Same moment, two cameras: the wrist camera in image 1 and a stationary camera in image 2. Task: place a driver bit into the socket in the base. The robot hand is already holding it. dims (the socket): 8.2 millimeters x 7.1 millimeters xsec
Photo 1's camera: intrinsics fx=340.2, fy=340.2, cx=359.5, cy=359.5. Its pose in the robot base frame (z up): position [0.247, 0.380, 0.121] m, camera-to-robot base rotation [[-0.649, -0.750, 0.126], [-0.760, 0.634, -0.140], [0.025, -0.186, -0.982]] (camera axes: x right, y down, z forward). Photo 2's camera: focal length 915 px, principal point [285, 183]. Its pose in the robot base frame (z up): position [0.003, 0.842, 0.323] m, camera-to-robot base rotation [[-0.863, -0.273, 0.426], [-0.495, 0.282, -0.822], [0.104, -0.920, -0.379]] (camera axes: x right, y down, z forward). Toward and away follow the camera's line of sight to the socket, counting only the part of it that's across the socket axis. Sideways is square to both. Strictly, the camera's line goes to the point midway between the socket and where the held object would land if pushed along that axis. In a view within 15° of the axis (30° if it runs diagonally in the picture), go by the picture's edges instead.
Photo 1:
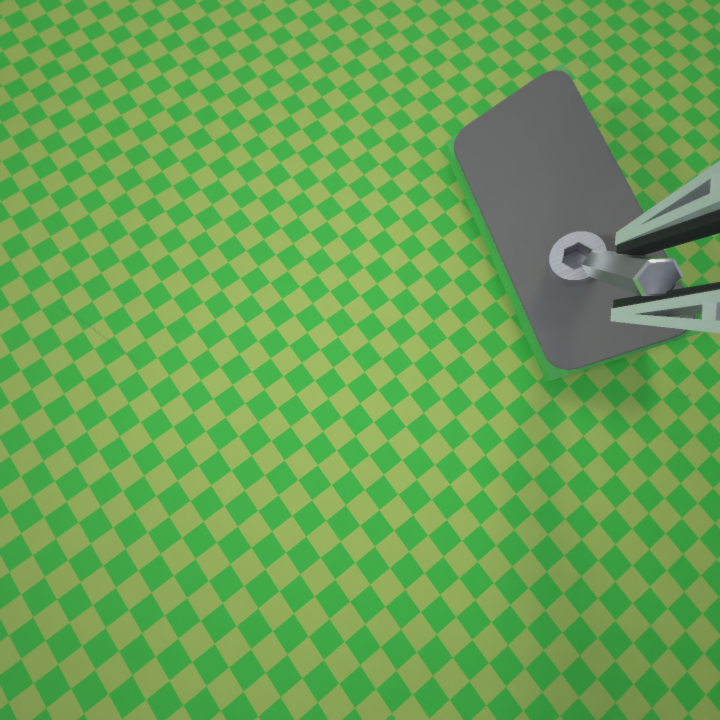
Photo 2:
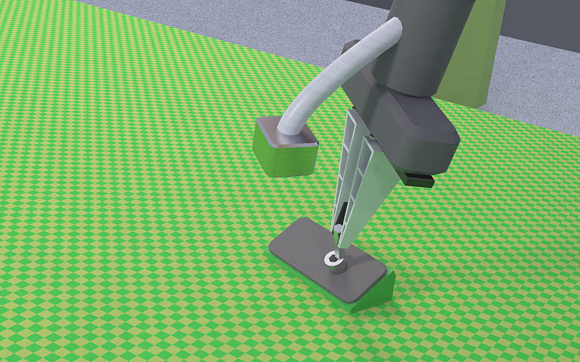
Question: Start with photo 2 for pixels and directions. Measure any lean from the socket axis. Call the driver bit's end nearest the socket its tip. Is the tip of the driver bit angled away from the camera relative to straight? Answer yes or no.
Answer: yes
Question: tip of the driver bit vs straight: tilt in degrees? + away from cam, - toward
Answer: +18°
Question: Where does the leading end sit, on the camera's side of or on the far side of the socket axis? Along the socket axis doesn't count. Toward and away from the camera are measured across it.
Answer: Camera's side
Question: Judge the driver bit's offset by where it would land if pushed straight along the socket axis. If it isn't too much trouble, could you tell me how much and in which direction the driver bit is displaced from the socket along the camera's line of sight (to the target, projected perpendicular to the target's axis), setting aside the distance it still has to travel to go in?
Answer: 3.4 mm toward the camera
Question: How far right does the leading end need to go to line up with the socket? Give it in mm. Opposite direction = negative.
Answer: -4.8
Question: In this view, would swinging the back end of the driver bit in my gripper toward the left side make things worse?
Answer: No
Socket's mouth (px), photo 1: [576, 255]
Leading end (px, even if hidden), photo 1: [596, 263]
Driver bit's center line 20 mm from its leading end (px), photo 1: [621, 269]
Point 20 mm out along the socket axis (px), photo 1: [585, 234]
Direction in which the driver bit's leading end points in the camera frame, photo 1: [0.32, -0.32, 0.89]
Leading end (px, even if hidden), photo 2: [340, 255]
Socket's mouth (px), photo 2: [334, 258]
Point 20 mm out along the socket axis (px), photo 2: [326, 239]
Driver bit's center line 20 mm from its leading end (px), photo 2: [339, 241]
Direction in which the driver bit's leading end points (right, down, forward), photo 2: [0.07, 0.54, 0.84]
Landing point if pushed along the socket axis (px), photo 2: [341, 258]
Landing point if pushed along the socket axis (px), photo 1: [594, 266]
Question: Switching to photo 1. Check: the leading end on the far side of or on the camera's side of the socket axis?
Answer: Camera's side
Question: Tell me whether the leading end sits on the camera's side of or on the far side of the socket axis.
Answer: Camera's side
